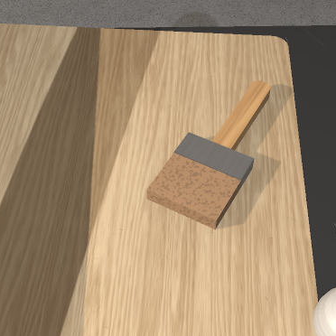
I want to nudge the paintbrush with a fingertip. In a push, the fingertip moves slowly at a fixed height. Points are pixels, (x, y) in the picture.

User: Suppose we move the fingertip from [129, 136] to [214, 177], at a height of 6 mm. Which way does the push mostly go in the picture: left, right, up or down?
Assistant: right

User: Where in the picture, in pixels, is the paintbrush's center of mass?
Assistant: [215, 156]

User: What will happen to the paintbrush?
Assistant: It slides, and turns counterclockwise by about 25° (seen from above).
